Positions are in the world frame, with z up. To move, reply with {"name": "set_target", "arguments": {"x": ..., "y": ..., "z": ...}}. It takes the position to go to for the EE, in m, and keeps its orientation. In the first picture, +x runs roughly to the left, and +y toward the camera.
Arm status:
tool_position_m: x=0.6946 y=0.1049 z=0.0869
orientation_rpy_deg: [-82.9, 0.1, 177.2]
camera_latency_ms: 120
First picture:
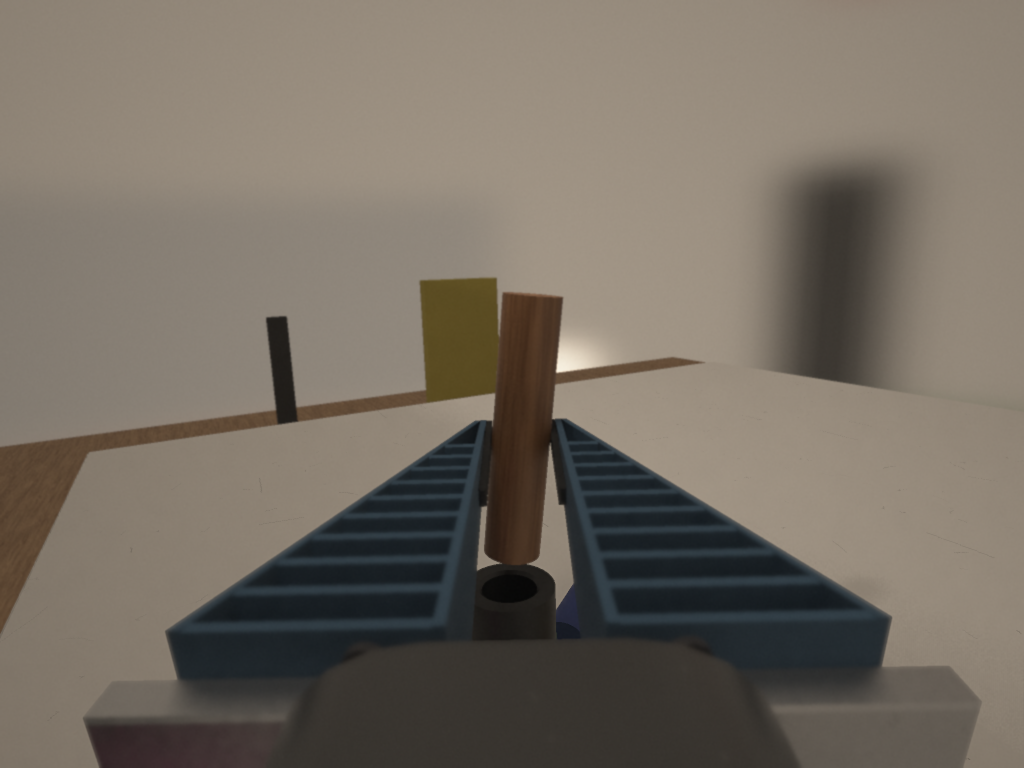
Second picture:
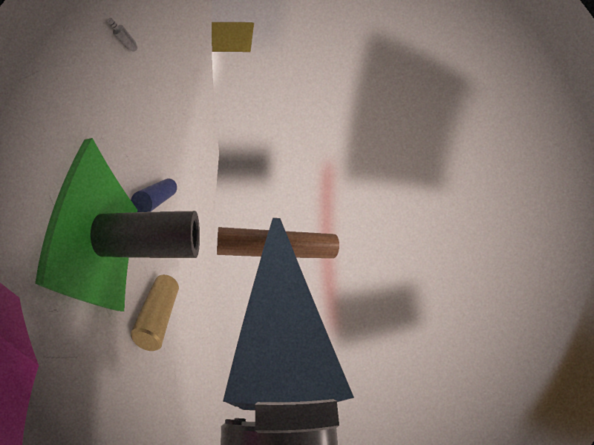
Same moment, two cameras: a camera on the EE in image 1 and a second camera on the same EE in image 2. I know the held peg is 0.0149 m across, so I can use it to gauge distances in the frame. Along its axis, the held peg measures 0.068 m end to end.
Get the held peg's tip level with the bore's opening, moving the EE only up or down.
{"name": "set_target", "arguments": {"x": 0.6946, "y": 0.1049, "z": 0.0745}}
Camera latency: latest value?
120 ms
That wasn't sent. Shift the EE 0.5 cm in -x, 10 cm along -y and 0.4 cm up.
{"name": "set_target", "arguments": {"x": 0.6896, "y": 0.0049, "z": 0.0909}}
